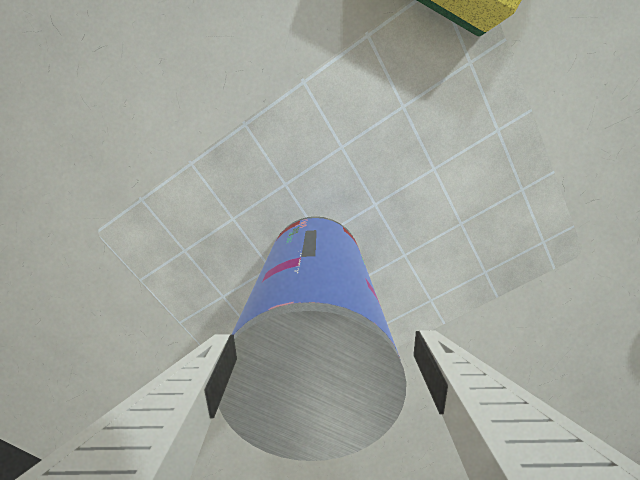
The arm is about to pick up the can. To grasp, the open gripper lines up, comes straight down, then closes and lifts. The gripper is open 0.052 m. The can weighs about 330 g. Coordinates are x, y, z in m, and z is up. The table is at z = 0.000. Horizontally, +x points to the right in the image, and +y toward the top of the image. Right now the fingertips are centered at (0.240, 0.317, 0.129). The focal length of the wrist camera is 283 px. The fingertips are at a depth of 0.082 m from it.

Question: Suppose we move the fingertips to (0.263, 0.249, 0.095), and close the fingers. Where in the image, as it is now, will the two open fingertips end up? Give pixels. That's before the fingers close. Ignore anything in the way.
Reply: (315, 414) and (423, 412)

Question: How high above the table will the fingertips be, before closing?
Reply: 0.095 m

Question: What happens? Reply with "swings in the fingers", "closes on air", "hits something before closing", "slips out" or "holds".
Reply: closes on air

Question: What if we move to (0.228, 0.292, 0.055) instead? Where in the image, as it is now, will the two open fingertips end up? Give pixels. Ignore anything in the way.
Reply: (255, 293) and (347, 291)

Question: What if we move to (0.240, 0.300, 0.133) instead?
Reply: (237, 399) and (411, 396)

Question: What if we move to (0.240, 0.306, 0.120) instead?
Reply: (246, 354) and (401, 351)

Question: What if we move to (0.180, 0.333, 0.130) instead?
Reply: (6, 298) and (198, 294)

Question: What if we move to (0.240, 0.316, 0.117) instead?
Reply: (245, 323) and (402, 320)

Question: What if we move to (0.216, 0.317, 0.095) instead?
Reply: (198, 288) and (327, 285)

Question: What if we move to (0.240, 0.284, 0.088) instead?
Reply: (267, 344) and (379, 342)

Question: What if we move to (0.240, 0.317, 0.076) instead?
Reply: (267, 270) and (378, 267)
